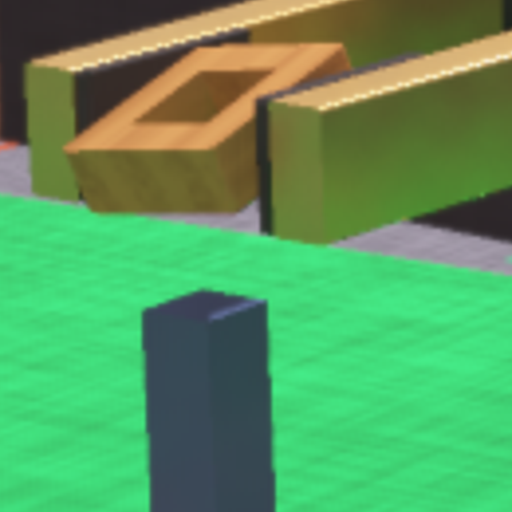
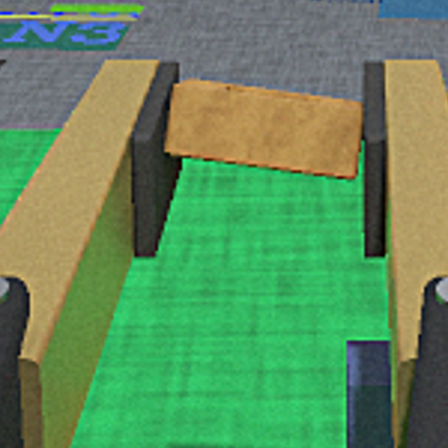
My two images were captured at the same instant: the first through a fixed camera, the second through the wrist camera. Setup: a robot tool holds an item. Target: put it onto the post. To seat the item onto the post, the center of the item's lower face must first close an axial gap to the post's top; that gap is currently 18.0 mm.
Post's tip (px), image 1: [204, 305]
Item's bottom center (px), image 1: [230, 161]
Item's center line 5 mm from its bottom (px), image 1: [210, 114]
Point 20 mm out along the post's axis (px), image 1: [195, 103]
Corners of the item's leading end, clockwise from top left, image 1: [86, 215], [223, 109], [372, 107], [238, 216]
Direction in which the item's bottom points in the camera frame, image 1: [0.28, 0.90, 0.35]
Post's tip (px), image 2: [388, 361]
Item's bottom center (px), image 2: [263, 159]
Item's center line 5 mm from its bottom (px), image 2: [270, 111]
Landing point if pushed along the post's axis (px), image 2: [265, 316]
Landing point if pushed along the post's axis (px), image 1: [238, 348]
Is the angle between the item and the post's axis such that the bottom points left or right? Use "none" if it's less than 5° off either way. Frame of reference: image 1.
Right
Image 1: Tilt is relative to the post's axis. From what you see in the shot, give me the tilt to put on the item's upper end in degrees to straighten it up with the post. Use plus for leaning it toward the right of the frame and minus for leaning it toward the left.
18°
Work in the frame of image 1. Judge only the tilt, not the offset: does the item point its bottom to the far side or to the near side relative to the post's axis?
Far side
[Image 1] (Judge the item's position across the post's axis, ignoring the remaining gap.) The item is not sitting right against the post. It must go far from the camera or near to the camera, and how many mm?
Far from the camera, by 16 mm.
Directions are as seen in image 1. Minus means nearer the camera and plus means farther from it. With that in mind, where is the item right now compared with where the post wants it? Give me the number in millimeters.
-16 mm
